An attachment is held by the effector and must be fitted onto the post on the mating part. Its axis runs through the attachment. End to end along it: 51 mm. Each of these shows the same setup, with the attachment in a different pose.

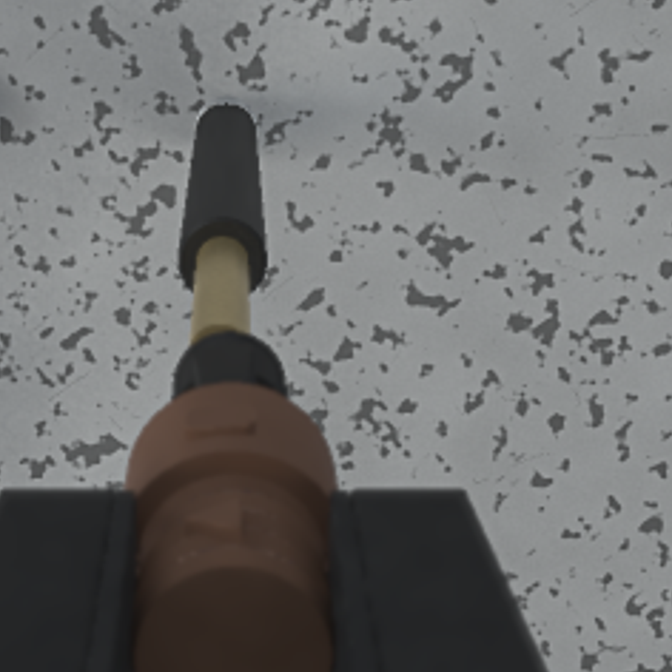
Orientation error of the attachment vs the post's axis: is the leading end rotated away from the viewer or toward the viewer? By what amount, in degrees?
0°

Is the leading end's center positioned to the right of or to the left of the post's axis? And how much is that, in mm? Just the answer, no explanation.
1.2 mm right

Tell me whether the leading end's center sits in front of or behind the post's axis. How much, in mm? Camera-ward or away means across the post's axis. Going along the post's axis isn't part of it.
1.0 mm in front
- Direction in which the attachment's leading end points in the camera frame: [-0.01, -0.15, 0.99]

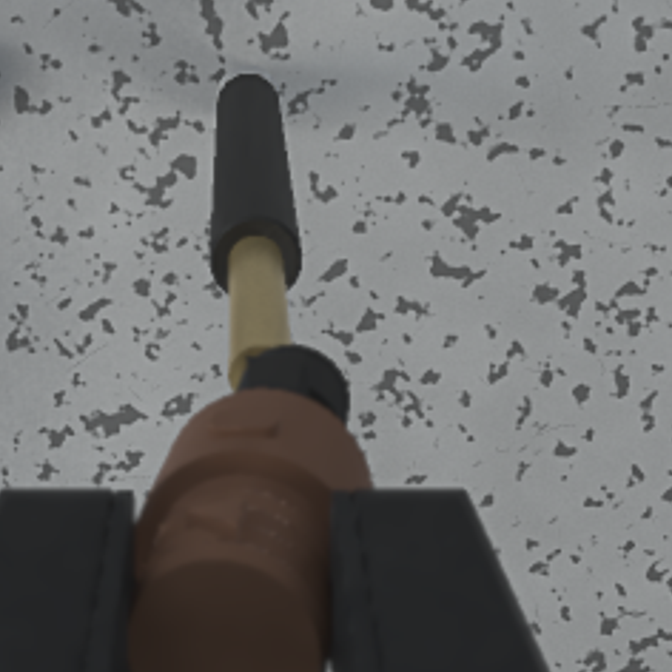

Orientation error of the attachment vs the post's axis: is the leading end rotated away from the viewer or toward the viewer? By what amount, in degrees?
6° away

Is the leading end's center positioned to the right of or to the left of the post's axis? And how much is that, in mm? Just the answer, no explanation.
3.5 mm right
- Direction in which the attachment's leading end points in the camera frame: [0.15, -0.11, 0.98]

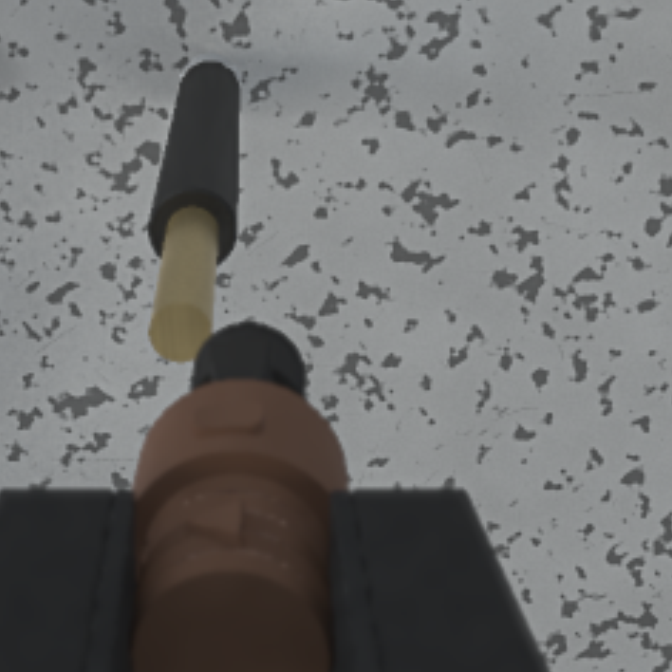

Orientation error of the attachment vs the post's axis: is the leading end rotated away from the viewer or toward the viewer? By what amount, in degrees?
1° away

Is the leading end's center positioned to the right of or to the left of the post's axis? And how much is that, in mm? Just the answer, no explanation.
8.4 mm right

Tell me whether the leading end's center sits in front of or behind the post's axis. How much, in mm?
0.6 mm in front
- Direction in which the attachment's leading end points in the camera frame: [0.04, -0.18, 0.98]

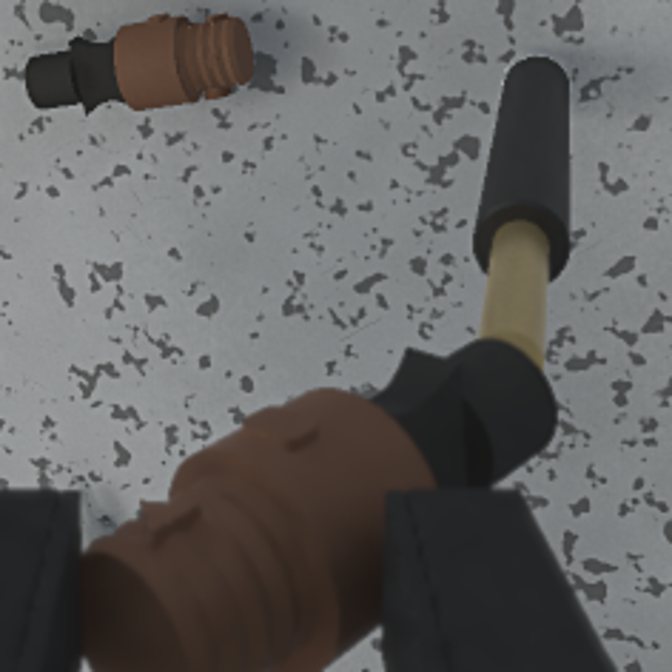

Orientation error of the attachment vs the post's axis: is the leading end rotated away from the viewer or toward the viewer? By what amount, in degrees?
4° toward

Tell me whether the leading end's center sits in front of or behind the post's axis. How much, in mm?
3.1 mm in front
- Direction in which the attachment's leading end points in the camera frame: [0.71, -0.19, 0.68]

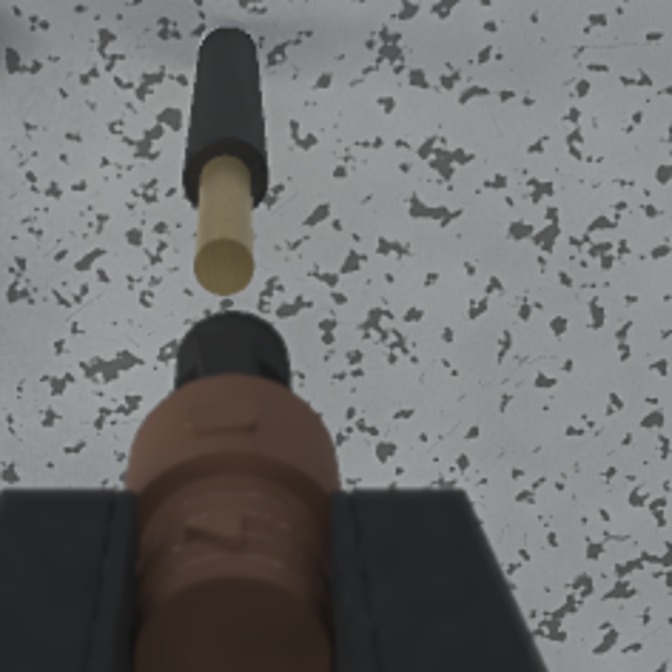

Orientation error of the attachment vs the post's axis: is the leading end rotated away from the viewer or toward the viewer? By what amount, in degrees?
0°

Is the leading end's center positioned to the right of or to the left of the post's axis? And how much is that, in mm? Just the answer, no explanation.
1.2 mm right

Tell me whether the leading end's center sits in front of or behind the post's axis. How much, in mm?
3.6 mm behind
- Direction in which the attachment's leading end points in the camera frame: [0.00, -0.21, 0.98]

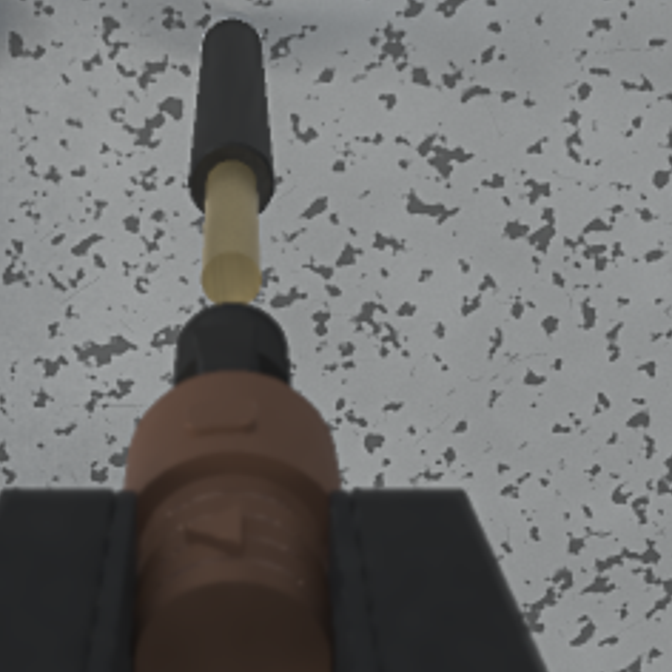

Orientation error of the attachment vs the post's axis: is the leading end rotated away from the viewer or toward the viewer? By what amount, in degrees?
0°

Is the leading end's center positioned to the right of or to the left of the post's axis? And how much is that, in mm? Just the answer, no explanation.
0.1 mm right

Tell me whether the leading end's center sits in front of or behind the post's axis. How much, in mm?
0.0 mm
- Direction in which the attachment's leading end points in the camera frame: [0.00, -0.24, 0.97]

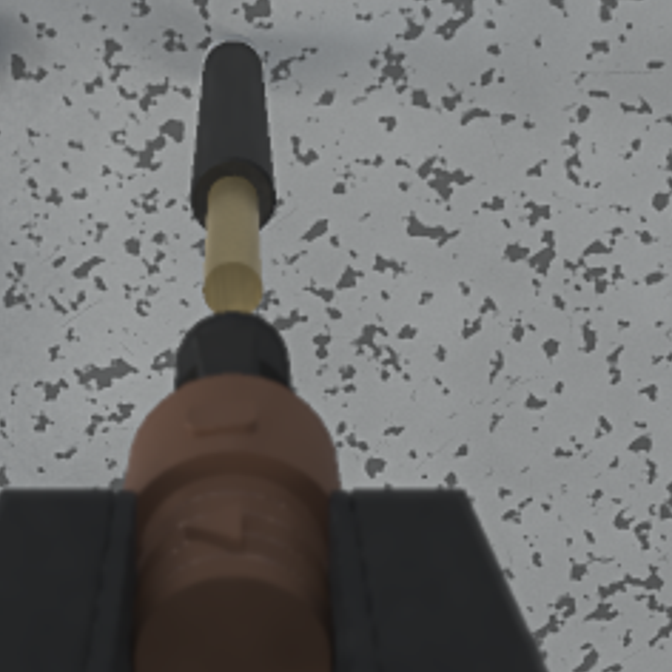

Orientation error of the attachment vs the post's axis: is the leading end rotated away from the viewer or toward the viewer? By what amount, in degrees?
0°

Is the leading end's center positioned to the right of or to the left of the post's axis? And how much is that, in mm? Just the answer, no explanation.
0.0 mm

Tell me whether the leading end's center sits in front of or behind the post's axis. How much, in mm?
0.0 mm
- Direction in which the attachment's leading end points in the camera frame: [0.00, -0.21, 0.98]

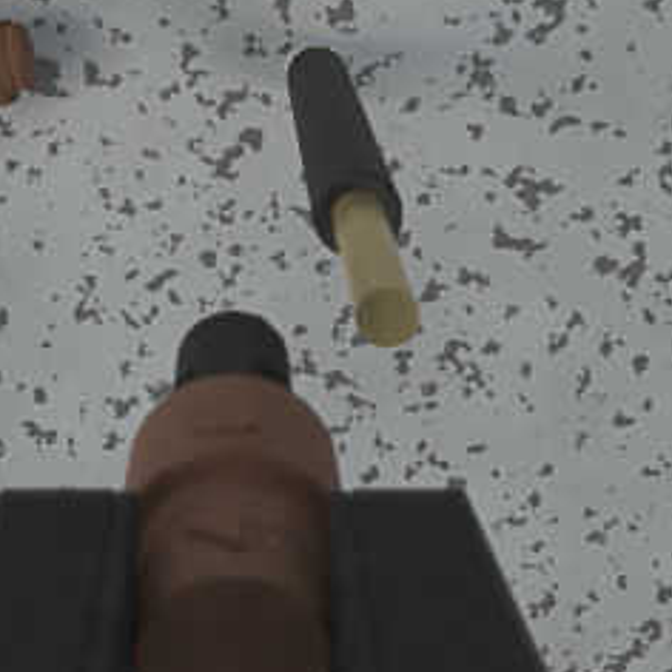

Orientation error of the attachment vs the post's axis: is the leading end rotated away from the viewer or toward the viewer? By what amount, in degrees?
0°

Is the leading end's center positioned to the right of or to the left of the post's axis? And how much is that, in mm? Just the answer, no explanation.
18.8 mm left
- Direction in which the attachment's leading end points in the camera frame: [0.00, -0.21, 0.98]
